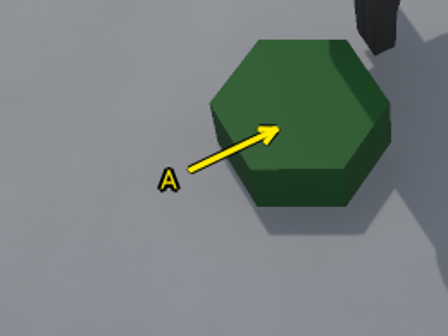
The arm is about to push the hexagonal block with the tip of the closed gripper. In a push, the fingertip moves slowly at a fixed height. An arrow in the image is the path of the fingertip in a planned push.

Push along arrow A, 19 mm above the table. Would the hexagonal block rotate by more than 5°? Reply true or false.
false
